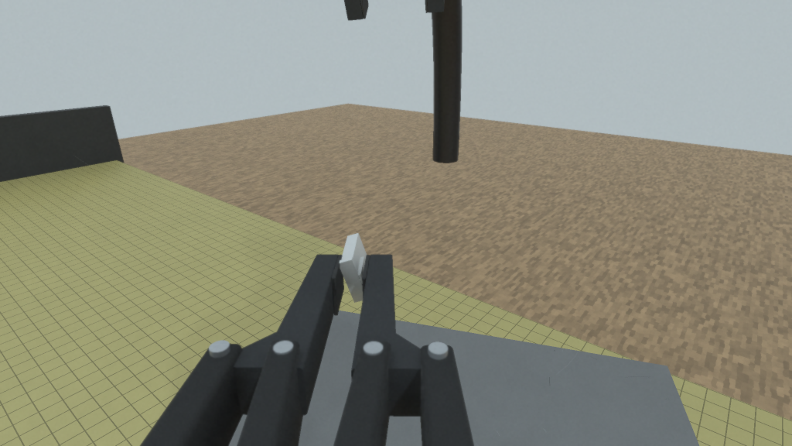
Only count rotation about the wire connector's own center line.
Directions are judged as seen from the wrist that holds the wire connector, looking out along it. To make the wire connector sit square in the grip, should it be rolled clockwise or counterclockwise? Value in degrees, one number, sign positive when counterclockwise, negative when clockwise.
-17

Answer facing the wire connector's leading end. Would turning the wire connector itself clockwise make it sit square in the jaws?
no

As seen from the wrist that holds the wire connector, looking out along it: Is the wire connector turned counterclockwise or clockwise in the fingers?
counterclockwise
